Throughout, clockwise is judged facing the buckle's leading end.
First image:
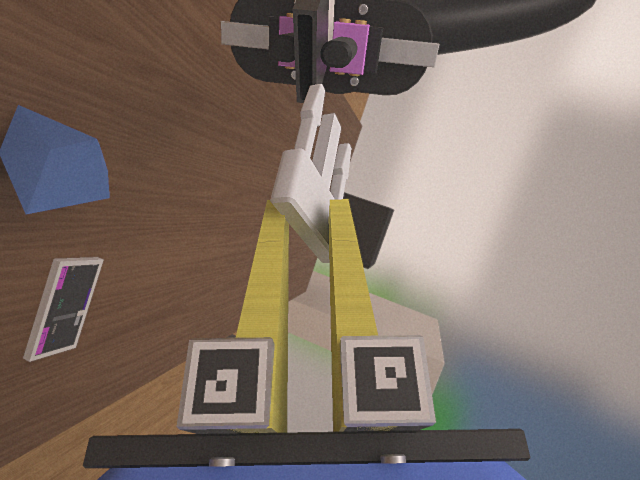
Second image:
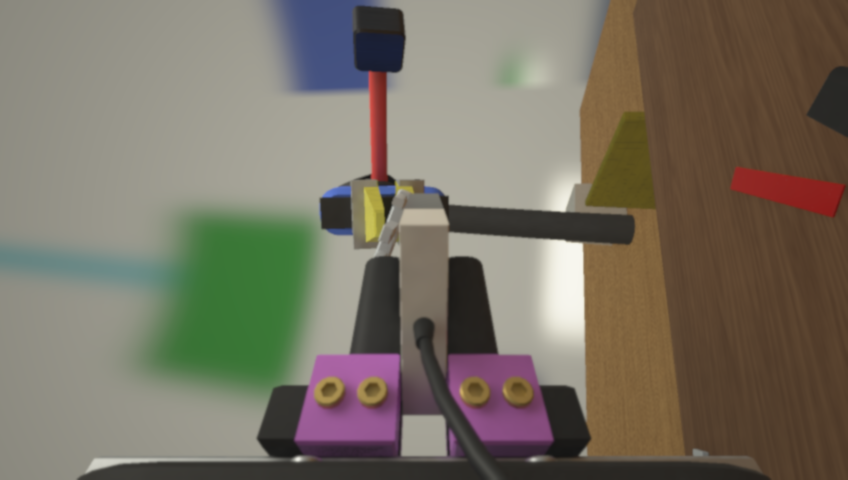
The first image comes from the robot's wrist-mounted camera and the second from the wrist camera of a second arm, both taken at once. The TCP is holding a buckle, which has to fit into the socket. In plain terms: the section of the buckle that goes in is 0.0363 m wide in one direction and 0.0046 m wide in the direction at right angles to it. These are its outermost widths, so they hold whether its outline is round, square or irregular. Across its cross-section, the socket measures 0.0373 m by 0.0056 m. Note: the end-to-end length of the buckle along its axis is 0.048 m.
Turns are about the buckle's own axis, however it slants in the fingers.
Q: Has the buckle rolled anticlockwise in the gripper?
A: No
